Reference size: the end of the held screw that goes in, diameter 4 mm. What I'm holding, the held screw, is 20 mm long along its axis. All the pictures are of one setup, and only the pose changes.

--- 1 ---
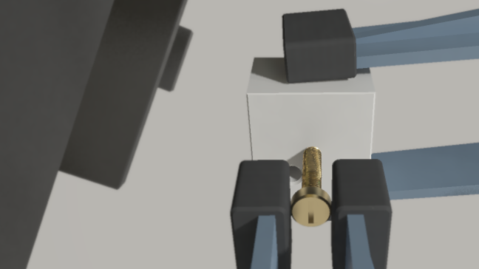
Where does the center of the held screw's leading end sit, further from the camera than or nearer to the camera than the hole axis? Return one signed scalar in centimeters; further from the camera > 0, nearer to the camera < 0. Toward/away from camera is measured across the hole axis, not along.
-0.57
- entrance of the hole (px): (291, 175)
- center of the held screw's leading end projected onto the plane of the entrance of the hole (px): (312, 153)

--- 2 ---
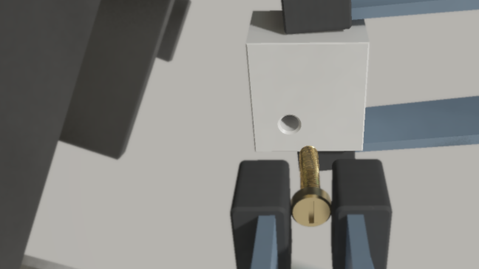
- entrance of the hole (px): (289, 124)
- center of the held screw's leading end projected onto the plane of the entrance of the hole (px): (308, 124)
